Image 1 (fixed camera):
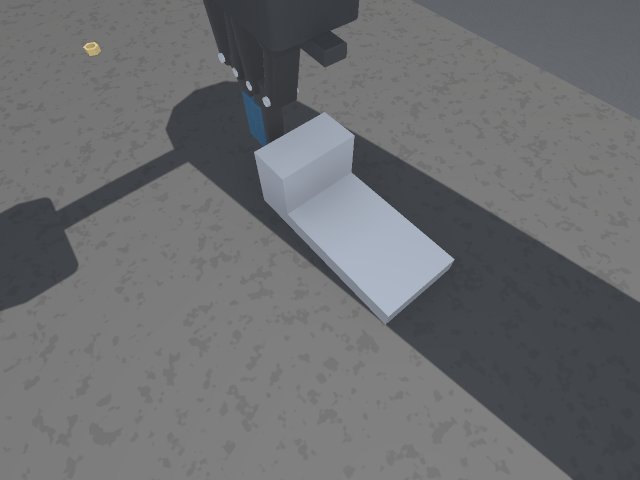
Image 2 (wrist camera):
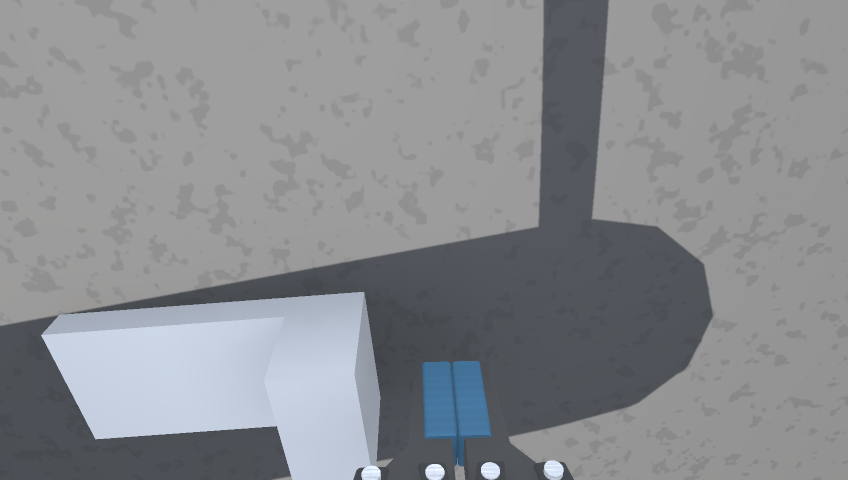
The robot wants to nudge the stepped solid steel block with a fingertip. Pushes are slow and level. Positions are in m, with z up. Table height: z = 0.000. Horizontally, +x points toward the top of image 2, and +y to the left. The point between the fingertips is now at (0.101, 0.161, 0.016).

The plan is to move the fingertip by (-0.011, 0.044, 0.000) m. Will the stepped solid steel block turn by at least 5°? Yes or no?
Yes

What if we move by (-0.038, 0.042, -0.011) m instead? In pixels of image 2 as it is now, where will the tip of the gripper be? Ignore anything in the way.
(329, 439)
